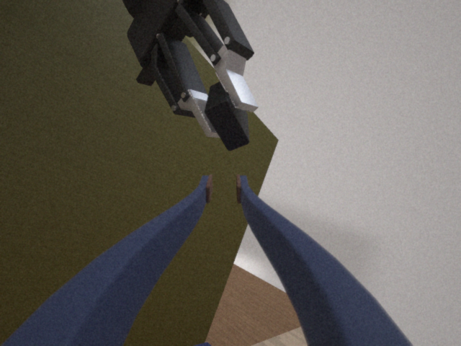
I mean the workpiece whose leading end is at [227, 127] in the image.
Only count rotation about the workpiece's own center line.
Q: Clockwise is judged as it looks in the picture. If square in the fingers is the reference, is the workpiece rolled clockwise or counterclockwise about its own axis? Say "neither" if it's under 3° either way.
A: clockwise
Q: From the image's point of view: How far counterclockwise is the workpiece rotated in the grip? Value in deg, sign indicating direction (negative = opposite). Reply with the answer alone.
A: -22
